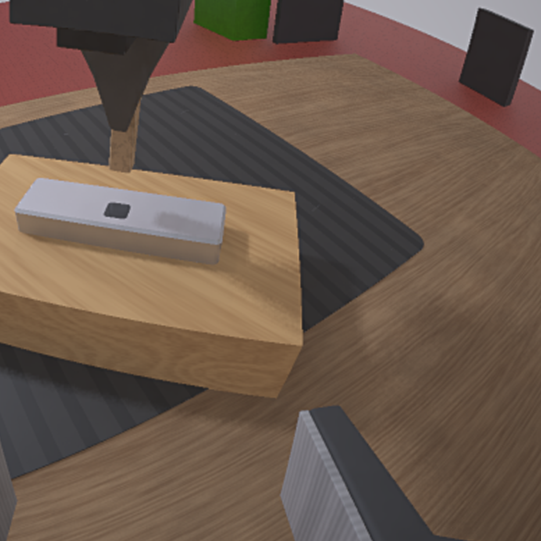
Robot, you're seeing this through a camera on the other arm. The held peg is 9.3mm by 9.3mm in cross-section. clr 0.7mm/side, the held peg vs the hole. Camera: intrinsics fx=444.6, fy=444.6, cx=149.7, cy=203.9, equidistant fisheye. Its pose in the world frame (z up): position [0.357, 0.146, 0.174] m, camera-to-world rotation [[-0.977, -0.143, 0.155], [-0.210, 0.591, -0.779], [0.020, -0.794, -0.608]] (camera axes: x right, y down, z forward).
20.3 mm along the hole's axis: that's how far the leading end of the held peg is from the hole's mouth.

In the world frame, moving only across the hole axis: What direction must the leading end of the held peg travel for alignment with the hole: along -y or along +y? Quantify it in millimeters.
+y, 4.9 mm
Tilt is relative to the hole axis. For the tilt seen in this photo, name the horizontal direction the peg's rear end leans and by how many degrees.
Right, 5°
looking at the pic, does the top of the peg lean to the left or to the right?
right
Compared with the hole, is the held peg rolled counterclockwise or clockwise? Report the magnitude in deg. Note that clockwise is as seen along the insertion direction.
counterclockwise, 2°
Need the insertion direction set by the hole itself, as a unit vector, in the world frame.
[0.00, 0.00, -1.00]
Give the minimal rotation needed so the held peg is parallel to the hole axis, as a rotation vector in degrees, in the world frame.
[1, 5, 0]
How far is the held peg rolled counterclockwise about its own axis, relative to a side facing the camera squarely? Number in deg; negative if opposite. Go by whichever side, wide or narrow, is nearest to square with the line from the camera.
-10
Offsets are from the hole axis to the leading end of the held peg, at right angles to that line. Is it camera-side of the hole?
No.
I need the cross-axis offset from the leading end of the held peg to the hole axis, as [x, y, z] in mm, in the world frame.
[1.0, 4.9, 0.0]
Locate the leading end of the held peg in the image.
(121, 165)
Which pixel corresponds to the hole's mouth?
(117, 210)
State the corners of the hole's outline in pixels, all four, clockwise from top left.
(109, 201), (132, 205), (126, 219), (102, 216)
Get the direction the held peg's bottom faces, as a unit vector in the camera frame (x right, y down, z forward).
[-0.11, 0.77, 0.63]
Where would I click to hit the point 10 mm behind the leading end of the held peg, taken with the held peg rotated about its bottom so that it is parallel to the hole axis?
(121, 144)
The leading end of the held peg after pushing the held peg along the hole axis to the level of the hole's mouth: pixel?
(122, 204)
